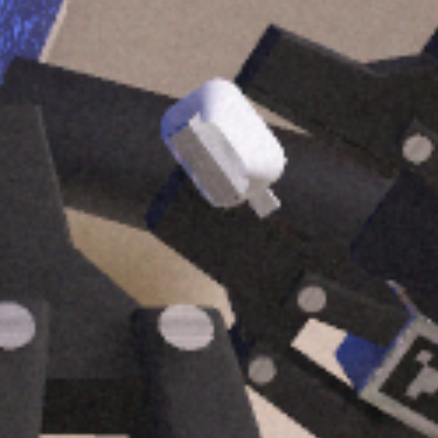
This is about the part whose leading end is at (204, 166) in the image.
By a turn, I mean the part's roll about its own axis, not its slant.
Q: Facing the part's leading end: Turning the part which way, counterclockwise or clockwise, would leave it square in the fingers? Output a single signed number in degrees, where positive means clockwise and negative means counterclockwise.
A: -22
